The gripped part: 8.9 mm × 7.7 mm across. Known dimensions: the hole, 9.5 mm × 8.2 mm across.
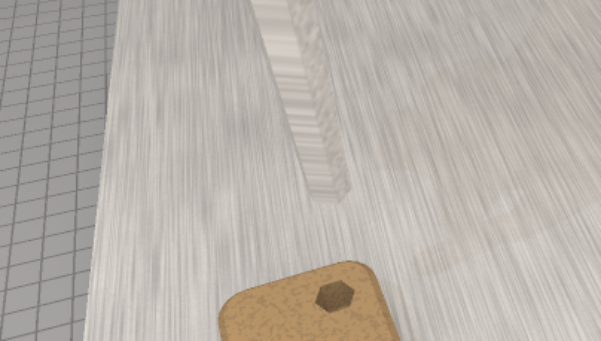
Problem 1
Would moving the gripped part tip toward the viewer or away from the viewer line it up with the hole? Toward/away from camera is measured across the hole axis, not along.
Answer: Toward
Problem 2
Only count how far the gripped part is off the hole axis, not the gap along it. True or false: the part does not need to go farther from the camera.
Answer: True
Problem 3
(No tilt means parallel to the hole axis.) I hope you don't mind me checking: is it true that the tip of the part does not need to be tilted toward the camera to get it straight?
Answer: No
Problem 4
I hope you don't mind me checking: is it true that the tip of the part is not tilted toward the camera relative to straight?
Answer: Yes
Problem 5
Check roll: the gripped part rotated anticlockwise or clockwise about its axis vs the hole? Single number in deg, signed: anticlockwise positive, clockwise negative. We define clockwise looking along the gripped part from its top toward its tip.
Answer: -23.2
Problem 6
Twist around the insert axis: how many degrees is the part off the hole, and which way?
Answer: 23.2°, clockwise
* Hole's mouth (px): (335, 296)
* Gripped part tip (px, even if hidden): (329, 188)
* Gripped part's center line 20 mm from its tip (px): (312, 124)
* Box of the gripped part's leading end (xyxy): [310, 174, 348, 203]
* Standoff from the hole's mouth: 32.6 mm
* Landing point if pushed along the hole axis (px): (352, 286)
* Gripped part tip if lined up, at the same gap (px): (307, 199)
